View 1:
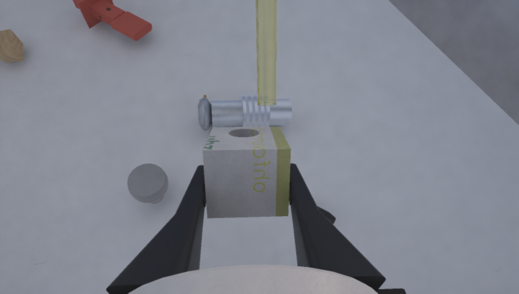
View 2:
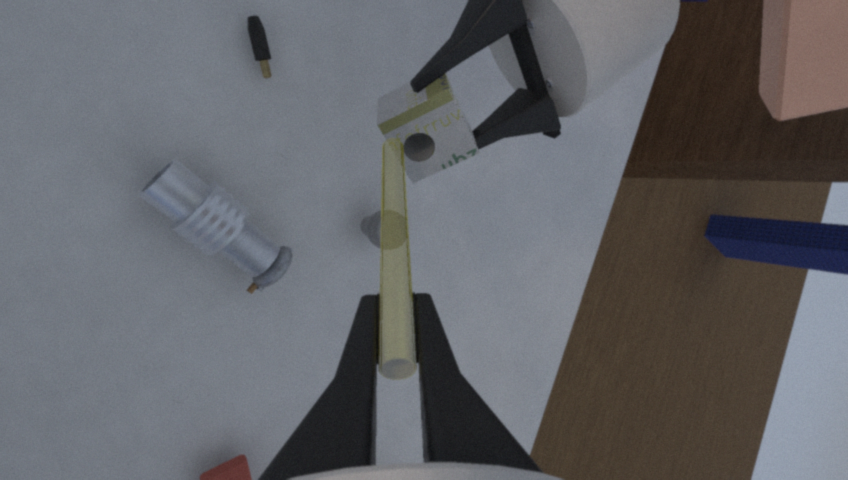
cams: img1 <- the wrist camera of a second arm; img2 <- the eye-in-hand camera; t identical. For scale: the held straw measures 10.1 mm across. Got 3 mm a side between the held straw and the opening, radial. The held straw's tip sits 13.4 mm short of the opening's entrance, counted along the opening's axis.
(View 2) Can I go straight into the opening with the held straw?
Not yet. Move the held straw 12.8 mm right and 8.1 mm farther from the camera. Then push it straight in.
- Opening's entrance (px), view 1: (244, 132)
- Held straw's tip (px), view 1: (266, 104)
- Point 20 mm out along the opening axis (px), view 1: (243, 94)
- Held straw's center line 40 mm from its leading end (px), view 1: (266, 23)
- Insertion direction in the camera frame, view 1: [0.00, 0.95, 0.32]
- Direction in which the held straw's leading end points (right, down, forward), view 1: [0.01, 0.95, 0.31]
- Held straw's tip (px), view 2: (392, 147)
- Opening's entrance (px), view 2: (419, 147)
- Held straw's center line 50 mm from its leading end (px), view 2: (394, 210)
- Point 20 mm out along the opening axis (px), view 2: (421, 167)
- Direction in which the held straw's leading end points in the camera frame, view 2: [-0.06, -0.64, 0.77]
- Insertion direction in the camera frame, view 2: [-0.07, -0.62, 0.78]
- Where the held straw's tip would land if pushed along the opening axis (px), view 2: (392, 134)
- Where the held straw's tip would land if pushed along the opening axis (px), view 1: (266, 128)
